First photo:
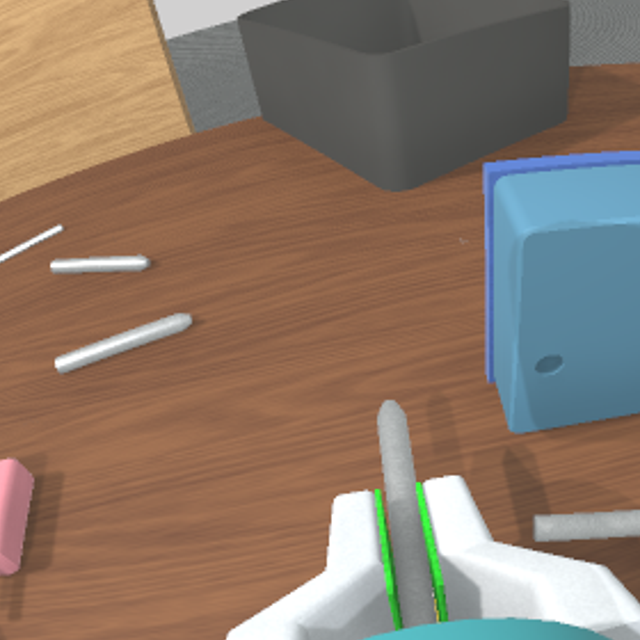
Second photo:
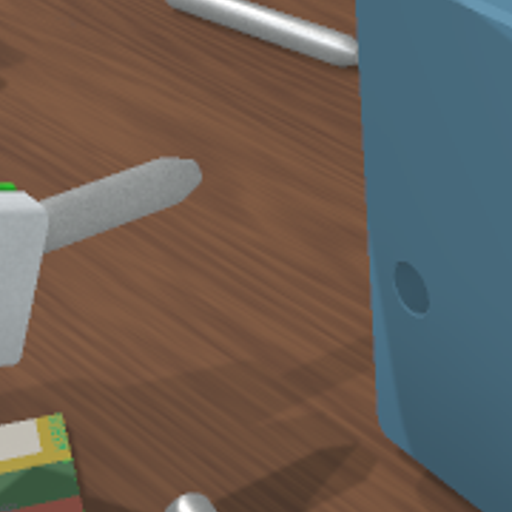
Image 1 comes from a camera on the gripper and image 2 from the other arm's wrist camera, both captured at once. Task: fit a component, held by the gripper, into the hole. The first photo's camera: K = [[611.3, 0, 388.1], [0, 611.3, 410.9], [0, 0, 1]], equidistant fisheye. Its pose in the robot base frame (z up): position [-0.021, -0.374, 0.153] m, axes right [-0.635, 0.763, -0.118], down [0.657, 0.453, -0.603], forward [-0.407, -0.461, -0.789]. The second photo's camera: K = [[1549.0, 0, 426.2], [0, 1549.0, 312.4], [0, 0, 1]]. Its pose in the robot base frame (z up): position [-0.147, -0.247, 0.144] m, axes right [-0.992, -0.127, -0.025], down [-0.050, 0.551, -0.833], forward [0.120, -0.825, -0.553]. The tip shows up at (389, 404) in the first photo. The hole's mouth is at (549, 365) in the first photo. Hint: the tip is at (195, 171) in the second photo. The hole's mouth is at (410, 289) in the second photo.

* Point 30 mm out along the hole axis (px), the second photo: (219, 374)
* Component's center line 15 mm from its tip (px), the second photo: (105, 204)
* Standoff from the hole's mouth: 6.7 mm
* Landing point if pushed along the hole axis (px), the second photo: (233, 157)
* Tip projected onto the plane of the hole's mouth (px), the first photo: (386, 383)
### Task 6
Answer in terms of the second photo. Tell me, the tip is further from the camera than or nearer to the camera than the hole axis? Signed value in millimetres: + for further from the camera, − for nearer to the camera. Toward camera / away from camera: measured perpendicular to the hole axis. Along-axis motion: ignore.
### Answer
34.1
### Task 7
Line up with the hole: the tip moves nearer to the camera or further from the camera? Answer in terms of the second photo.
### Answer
Nearer
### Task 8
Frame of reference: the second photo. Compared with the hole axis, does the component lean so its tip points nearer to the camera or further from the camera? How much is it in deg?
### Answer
0 degrees
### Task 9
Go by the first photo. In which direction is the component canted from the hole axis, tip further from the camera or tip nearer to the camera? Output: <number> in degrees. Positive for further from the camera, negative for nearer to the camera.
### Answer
0
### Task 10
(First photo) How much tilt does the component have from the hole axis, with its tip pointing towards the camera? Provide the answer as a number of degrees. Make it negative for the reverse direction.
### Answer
0
